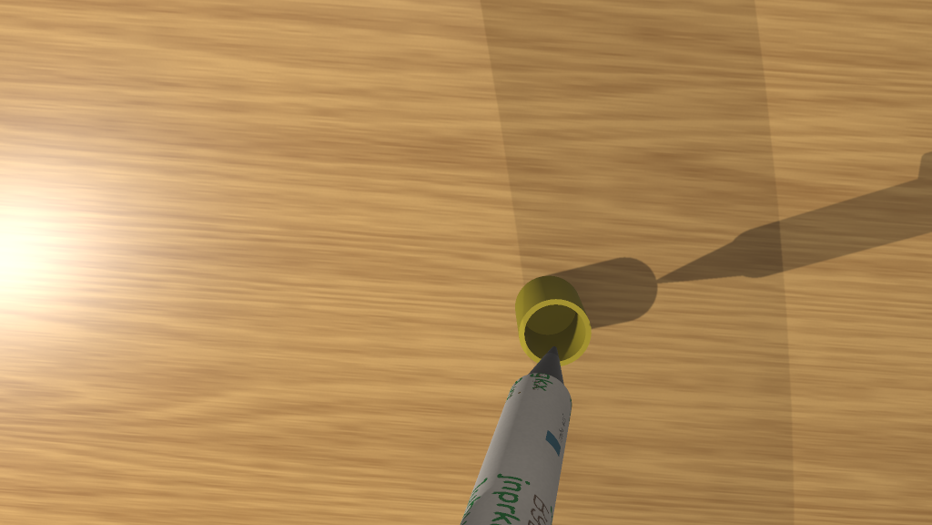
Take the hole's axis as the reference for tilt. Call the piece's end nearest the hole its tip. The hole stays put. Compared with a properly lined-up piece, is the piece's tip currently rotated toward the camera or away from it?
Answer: The tip is rotated 3.6° away from the camera.
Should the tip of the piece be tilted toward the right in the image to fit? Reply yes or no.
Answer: no
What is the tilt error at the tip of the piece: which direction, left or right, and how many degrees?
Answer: Right, 11.0°
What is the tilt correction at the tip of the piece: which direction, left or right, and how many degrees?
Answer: Left, 11.0°
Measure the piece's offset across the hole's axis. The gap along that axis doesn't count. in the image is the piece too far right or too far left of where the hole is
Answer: too far left
